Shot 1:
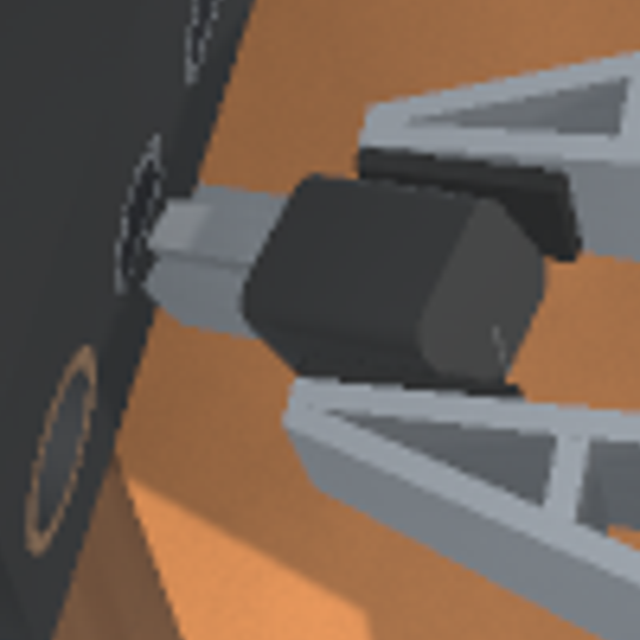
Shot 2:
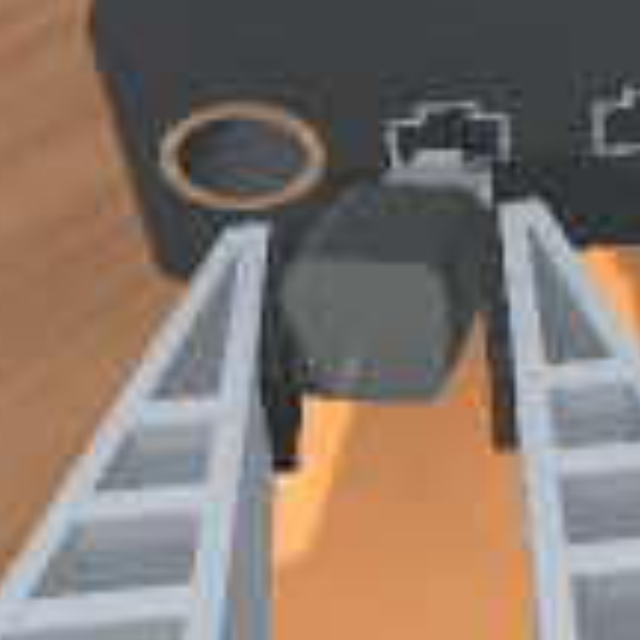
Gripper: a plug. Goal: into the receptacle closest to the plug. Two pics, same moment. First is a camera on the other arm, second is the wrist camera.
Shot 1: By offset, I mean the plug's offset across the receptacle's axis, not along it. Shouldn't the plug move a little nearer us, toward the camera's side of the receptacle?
Yes
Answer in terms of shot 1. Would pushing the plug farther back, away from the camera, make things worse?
Yes
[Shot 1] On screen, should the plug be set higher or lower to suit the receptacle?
higher
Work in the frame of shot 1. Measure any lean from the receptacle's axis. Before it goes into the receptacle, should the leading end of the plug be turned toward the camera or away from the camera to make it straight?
toward
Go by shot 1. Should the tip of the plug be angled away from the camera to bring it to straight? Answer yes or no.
no
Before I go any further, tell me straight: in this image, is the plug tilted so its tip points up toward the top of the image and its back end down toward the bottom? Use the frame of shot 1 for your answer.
No
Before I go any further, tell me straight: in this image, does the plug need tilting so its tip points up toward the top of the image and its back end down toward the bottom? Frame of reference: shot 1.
Yes
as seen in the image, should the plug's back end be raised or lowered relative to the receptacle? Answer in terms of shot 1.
it should be lowered.
